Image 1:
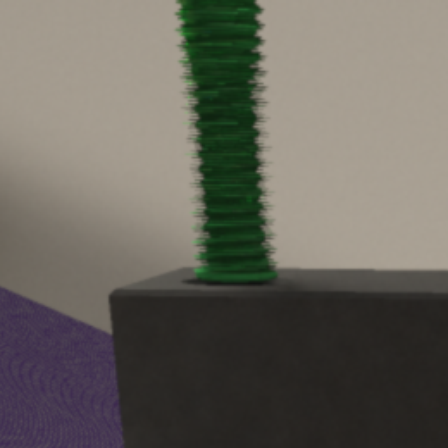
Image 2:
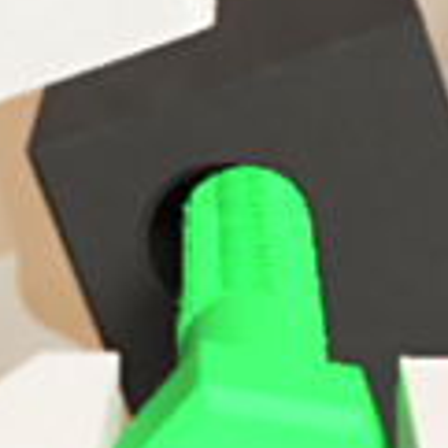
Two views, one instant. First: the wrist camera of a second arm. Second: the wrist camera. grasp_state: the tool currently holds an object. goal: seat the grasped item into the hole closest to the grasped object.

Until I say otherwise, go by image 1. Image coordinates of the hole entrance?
(238, 281)

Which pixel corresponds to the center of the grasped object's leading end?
(237, 278)

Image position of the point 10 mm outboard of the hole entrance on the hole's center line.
(232, 190)

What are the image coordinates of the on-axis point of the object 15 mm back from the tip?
(228, 142)

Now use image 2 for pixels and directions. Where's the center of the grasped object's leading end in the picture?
(246, 228)

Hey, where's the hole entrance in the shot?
(220, 244)

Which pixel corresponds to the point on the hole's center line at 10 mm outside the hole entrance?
(220, 278)

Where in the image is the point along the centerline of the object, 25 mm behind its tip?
(249, 319)

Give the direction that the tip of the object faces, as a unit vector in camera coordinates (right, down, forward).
[-0.06, -0.39, 0.92]

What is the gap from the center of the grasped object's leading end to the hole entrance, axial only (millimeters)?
0

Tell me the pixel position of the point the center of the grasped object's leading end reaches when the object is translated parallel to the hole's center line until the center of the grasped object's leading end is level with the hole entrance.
(246, 227)

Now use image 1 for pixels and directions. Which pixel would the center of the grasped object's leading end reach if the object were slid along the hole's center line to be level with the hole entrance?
(237, 279)

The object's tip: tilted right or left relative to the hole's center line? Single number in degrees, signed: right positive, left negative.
0
